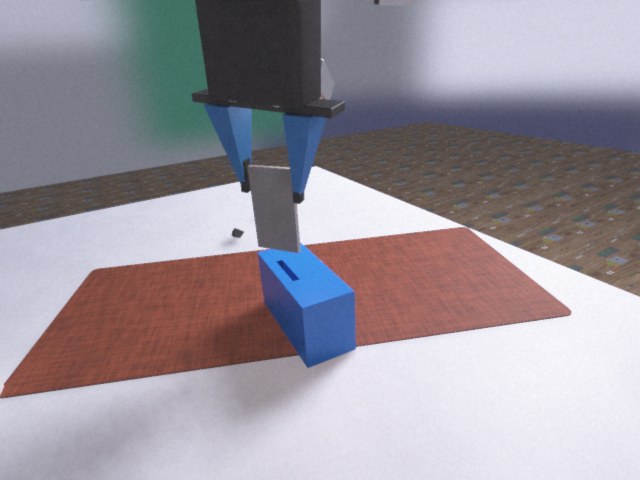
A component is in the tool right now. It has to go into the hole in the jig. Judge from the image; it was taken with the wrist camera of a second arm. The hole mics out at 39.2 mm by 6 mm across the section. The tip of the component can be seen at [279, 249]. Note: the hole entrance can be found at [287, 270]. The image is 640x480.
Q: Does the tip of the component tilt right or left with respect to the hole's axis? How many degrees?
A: 0.0 deg
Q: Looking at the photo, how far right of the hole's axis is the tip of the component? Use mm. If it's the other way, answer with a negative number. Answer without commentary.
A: -4.8
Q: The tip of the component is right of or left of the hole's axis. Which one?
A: left
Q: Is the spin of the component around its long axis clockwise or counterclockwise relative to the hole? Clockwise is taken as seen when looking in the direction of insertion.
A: counterclockwise
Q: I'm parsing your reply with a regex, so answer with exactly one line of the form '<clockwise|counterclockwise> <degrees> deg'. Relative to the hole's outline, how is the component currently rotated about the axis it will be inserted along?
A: counterclockwise 39.2 deg
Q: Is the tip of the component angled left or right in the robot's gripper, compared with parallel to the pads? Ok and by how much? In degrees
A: right, 5.6 deg
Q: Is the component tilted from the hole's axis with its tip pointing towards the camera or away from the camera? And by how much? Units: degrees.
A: 0.0 deg
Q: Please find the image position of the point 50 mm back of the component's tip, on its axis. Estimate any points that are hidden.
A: [272, 190]
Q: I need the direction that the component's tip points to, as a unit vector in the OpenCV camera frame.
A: [0.06, 0.90, 0.43]
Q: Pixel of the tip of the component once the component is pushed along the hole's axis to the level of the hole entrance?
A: [281, 271]
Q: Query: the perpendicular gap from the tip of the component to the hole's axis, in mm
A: 4.9 mm
